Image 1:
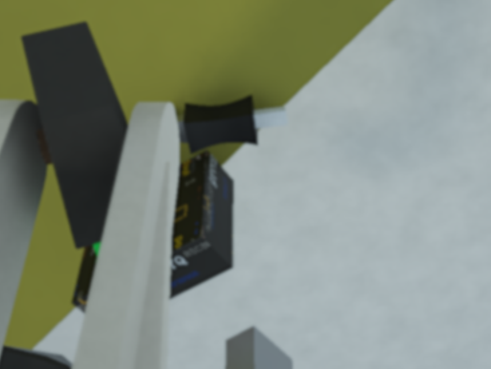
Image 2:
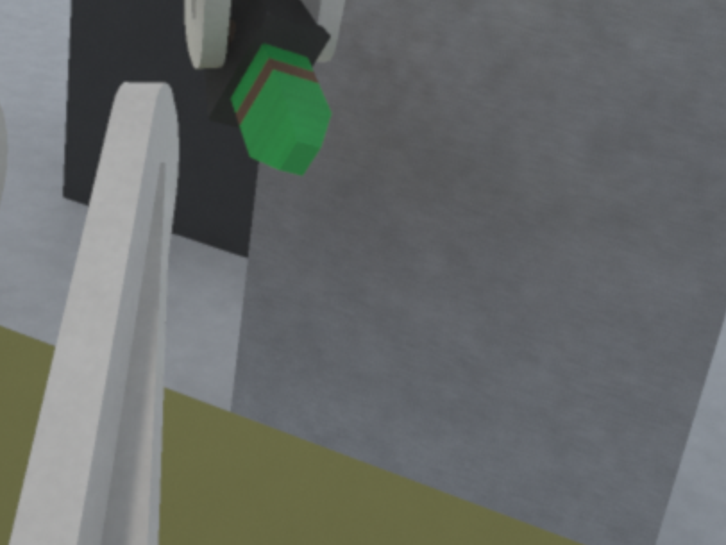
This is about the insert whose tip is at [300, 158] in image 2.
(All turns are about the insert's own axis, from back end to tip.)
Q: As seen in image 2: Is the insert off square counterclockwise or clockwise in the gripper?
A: clockwise
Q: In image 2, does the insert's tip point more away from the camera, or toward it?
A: toward
